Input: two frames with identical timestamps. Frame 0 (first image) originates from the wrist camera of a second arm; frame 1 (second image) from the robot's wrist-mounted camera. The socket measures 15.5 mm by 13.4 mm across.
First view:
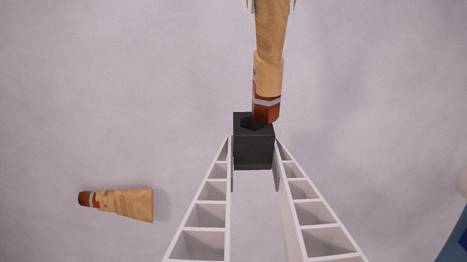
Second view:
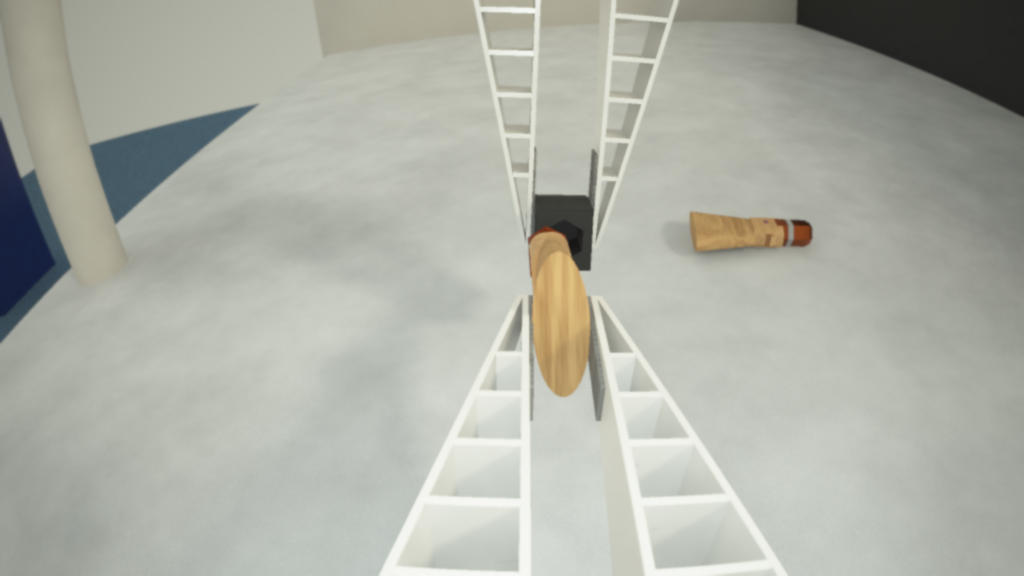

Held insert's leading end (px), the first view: (264,118)
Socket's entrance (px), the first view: (253,122)
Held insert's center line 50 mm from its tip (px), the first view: (269,25)
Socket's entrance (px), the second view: (563,240)
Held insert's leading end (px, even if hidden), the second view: (546,244)
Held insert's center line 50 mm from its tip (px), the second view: (556,299)
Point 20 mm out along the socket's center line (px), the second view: (568,259)
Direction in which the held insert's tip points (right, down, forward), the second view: [0.00, -0.37, 0.93]
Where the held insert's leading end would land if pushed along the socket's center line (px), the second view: (546,242)
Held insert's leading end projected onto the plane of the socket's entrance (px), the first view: (264,121)

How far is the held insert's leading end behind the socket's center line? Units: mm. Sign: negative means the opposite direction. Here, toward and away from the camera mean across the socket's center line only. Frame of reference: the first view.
1.5

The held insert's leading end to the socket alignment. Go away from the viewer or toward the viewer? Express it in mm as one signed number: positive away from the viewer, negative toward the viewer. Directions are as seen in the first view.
-1.5

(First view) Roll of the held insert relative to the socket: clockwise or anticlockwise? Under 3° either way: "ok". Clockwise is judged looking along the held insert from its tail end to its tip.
Anticlockwise
